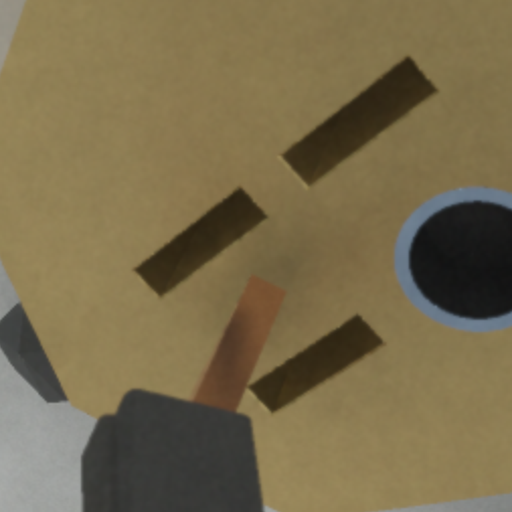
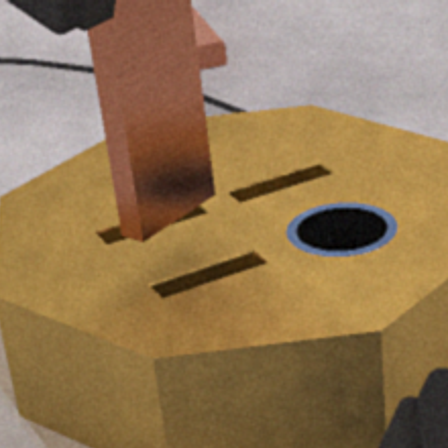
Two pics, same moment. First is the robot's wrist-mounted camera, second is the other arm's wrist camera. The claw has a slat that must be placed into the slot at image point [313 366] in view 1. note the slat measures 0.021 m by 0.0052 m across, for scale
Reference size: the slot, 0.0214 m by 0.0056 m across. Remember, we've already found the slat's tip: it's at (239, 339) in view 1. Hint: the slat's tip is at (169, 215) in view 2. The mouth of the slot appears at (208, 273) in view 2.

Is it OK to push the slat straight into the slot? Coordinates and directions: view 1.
No. Roll the slat 24° clockwise, as seen from its rear end. Shift the slat 11 mm right and 5 mm away from the camera. Then slide it straight in.
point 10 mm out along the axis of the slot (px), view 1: (299, 405)
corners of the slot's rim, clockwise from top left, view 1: (246, 388), (357, 315), (383, 343), (272, 414)
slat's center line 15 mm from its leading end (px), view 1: (212, 400)
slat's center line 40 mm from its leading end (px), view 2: (139, 8)
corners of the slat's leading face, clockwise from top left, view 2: (121, 236), (194, 189), (215, 195), (143, 243)
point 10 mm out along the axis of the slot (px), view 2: (202, 225)
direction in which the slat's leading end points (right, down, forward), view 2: [0.06, 0.79, 0.62]
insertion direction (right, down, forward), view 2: [0.05, 0.79, 0.61]
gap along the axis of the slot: 7 mm
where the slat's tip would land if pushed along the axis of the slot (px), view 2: (174, 249)
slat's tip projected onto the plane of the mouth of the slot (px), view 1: (251, 312)
